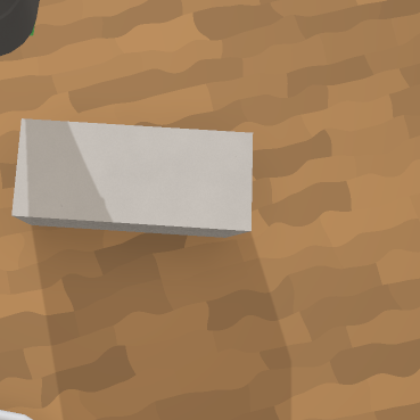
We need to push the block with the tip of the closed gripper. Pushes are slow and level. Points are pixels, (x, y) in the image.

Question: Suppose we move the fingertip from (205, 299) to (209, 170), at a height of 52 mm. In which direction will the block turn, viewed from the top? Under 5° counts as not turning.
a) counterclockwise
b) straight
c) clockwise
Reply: a
